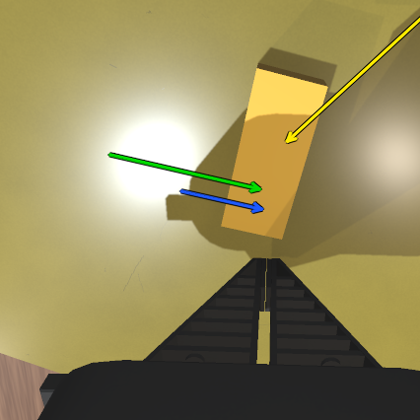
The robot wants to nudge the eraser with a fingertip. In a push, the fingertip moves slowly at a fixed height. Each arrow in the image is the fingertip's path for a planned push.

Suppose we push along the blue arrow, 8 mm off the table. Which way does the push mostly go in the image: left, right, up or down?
right

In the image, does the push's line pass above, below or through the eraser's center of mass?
Below it

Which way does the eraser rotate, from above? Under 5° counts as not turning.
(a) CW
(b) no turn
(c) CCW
c
